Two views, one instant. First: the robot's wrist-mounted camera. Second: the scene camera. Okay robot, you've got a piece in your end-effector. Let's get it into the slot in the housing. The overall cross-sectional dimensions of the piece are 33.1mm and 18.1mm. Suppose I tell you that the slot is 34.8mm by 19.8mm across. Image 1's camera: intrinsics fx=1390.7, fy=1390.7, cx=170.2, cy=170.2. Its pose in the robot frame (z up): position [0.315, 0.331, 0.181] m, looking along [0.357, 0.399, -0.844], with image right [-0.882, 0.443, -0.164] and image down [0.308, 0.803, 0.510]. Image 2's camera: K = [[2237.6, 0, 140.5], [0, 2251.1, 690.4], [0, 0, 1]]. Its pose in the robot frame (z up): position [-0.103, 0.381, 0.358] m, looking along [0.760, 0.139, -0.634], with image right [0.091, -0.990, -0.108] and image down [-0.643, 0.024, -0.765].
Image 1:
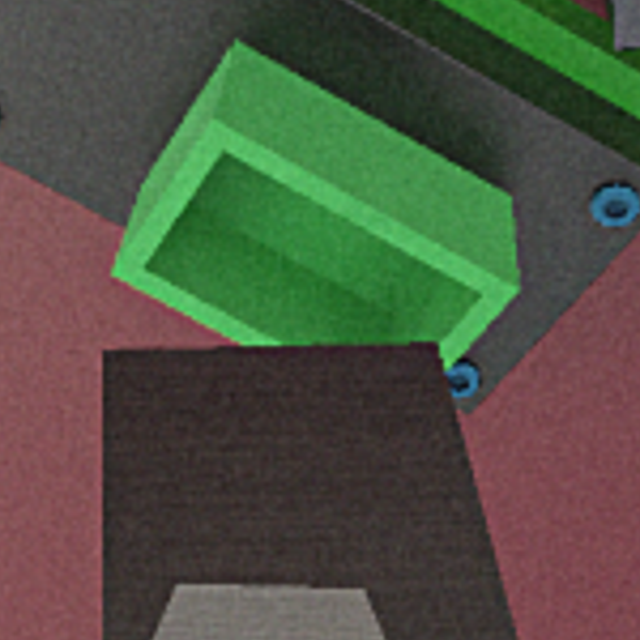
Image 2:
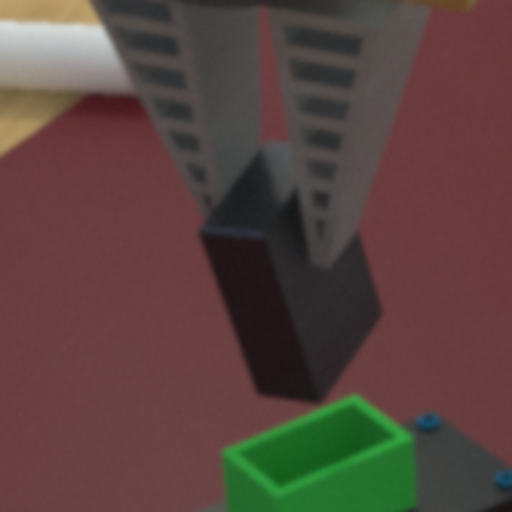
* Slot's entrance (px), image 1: [309, 281]
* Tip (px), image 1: [265, 401]
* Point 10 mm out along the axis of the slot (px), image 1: [302, 333]
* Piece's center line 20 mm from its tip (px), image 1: [285, 564]
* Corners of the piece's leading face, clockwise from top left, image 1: [111, 348], [425, 342], [407, 450], [114, 457]
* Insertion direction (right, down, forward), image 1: [0.16, -0.51, 0.84]
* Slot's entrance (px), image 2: [317, 444]
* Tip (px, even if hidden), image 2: [321, 357]
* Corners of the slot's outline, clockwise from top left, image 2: [236, 452], [352, 403], [397, 436], [279, 487]
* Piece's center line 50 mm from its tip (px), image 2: [266, 189]
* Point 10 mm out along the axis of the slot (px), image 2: [314, 410]
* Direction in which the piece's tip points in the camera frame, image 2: [0.31, 0.66, 0.69]
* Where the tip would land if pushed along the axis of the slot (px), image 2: [327, 439]
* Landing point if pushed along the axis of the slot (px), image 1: [286, 270]

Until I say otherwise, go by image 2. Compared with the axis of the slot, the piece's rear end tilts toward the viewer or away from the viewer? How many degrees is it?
Toward, 7°

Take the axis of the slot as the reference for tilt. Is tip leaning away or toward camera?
away

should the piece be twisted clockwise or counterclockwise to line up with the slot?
clockwise

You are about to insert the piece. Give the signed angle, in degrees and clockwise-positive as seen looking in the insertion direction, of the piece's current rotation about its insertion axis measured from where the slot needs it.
-27°

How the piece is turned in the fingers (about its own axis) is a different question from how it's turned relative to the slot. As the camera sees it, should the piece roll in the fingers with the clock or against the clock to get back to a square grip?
against the clock

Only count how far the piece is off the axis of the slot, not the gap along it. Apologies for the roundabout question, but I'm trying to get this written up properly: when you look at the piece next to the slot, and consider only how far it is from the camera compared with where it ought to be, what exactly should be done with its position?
Move it closer to the camera

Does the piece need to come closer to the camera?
Yes.

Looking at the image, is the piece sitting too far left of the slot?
No

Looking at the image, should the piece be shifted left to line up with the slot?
Yes
